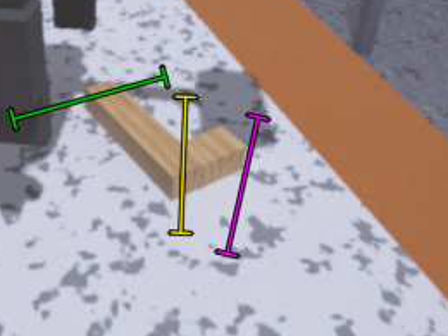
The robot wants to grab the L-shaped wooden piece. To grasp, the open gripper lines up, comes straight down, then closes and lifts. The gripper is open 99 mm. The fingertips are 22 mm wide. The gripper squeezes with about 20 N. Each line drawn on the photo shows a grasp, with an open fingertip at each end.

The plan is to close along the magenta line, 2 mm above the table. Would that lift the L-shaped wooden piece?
No
